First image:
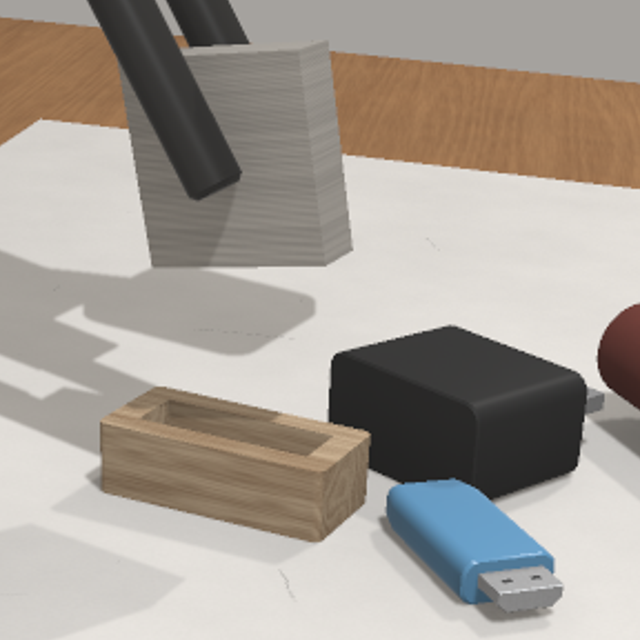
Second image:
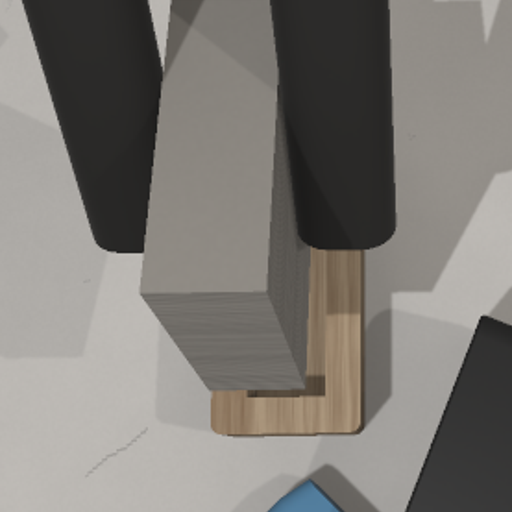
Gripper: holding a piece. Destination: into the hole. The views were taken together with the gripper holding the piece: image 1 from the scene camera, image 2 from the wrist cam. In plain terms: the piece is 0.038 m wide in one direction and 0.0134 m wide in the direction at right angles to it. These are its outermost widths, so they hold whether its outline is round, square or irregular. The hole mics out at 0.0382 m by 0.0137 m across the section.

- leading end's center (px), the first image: (252, 259)
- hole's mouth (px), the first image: (236, 427)
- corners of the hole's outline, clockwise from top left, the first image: (138, 418), (169, 399), (334, 435), (306, 456)
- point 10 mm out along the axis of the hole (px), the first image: (237, 381)
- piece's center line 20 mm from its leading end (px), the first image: (237, 155)
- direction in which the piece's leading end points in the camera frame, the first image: [0.09, 0.89, 0.45]
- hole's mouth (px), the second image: (288, 289)
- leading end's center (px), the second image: (264, 263)
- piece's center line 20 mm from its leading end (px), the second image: (242, 206)
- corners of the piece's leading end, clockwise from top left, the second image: (227, 149), (314, 148), (305, 389), (209, 390)
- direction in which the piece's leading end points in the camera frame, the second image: [-0.01, 0.43, 0.90]
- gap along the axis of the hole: 35 mm
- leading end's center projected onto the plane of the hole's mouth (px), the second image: (292, 300)
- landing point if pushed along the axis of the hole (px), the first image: (247, 427)
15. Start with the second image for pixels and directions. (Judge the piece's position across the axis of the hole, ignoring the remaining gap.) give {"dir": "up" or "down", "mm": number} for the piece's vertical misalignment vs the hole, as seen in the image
{"dir": "down", "mm": 2}
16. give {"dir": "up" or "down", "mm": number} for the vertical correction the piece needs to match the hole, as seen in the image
{"dir": "up", "mm": 2}
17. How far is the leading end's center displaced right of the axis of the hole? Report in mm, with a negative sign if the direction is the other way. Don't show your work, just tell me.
1
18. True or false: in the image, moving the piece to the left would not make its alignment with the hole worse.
True
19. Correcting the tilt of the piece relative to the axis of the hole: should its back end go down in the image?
yes
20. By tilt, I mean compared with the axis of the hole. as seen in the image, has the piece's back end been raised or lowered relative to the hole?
it's been raised.
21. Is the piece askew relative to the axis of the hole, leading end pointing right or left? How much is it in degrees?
0°
